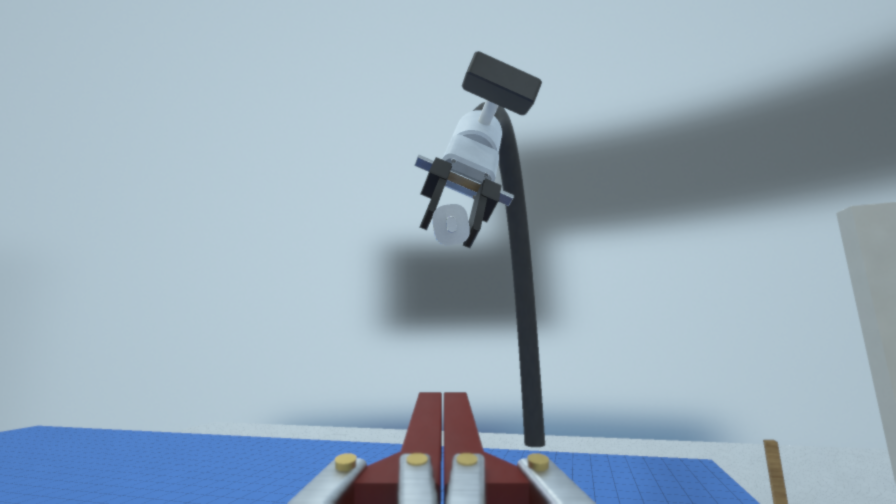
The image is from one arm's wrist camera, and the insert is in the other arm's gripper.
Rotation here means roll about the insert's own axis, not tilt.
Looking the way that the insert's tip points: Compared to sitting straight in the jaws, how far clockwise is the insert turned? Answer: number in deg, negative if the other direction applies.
+31.2

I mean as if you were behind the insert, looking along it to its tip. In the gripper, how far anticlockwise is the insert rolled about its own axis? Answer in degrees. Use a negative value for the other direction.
-31.2

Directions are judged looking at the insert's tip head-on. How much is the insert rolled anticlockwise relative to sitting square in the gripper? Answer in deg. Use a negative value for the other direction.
+31.2
